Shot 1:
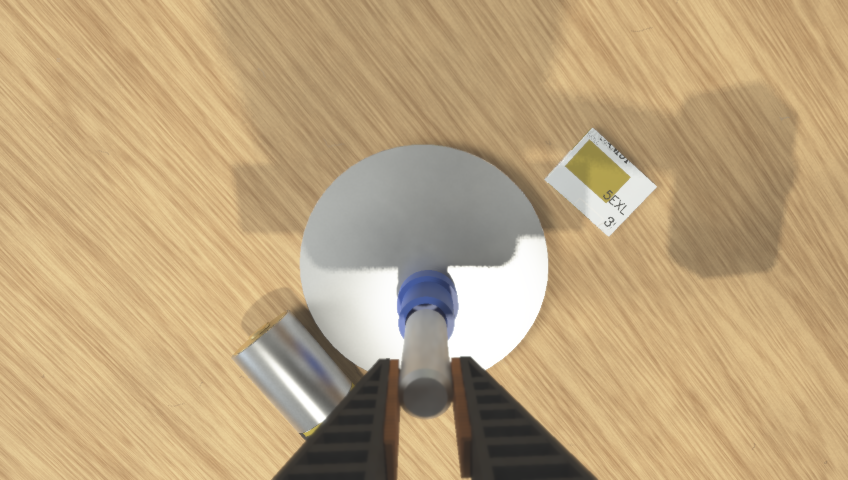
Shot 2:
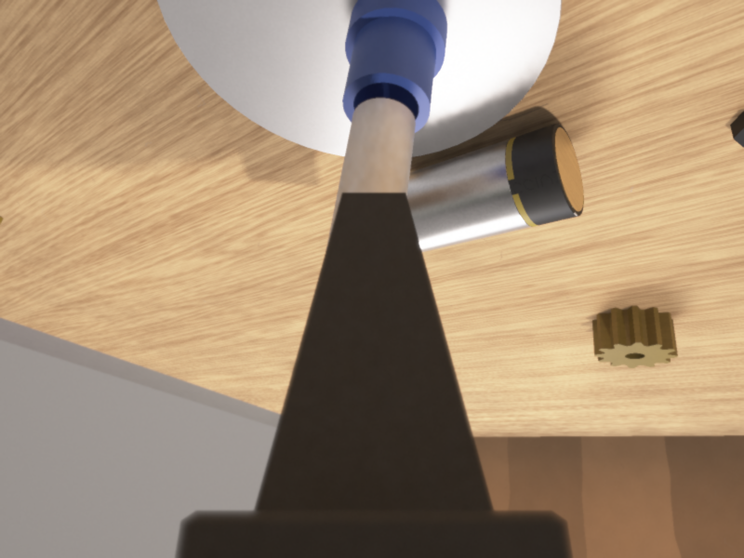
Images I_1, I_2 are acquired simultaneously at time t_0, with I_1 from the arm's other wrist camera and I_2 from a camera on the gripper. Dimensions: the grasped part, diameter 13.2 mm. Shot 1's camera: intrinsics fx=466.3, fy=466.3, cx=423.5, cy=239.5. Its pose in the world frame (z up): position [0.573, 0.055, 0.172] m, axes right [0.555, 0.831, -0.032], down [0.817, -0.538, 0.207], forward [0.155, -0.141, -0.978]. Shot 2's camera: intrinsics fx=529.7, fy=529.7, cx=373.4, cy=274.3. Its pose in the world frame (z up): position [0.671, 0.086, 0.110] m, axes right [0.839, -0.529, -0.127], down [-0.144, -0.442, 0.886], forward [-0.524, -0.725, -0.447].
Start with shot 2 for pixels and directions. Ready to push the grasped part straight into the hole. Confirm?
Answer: Yes. It's lined up and straight, so slide it straight in.
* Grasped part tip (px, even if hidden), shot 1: (426,326)
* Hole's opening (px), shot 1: (426,323)
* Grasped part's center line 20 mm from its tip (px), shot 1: (425,354)
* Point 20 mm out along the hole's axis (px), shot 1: (424,350)
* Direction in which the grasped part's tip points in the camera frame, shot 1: [0.01, -0.21, 0.98]
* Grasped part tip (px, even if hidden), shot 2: (384,117)
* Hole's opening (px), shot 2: (386,108)
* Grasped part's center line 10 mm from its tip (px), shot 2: (378,154)
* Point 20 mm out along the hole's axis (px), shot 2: (374,185)
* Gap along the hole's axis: 2.6 mm
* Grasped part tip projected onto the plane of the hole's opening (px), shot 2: (386,108)
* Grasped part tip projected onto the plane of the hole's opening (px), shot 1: (426,323)
